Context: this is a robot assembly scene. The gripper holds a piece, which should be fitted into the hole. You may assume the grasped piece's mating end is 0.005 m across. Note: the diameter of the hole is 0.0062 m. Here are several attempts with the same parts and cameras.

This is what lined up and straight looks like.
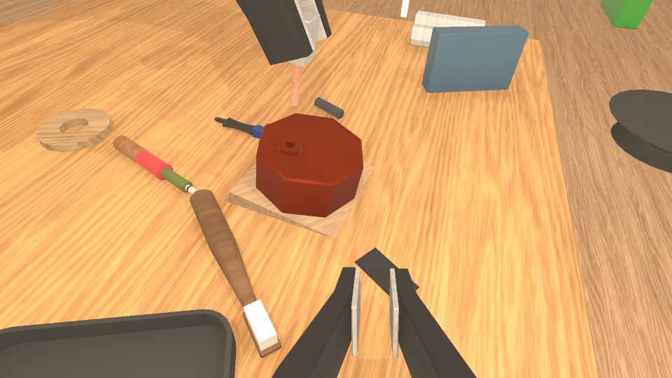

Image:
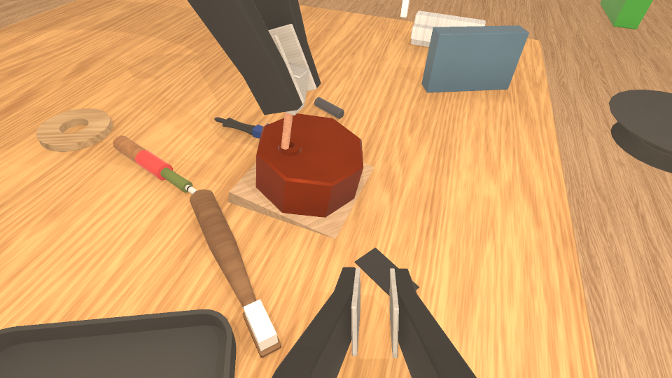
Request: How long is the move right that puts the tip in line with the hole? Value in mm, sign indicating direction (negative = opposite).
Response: 3.1
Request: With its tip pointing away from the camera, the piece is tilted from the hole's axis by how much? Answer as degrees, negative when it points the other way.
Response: -5
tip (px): (284, 147)
